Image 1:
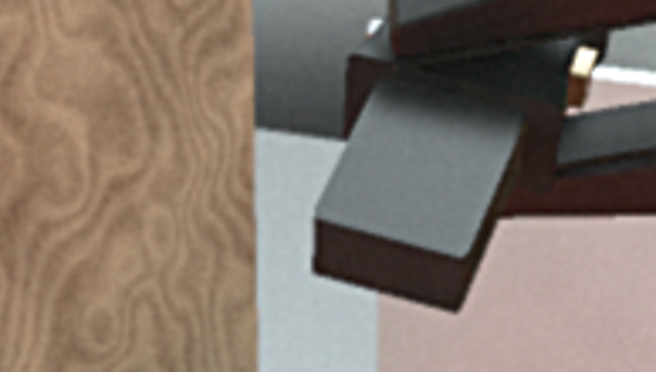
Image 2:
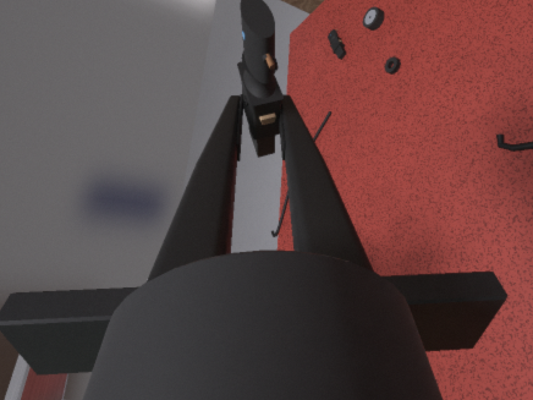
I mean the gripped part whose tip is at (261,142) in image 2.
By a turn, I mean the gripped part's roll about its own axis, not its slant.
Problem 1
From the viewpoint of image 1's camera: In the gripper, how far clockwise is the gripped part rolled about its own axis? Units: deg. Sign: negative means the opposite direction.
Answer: +15
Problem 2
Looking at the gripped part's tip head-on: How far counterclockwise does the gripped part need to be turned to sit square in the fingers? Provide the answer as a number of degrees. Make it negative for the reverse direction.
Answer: +15
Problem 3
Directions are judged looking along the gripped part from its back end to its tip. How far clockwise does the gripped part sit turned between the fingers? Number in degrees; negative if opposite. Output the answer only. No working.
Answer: -15
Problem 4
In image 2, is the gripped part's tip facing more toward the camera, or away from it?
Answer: away
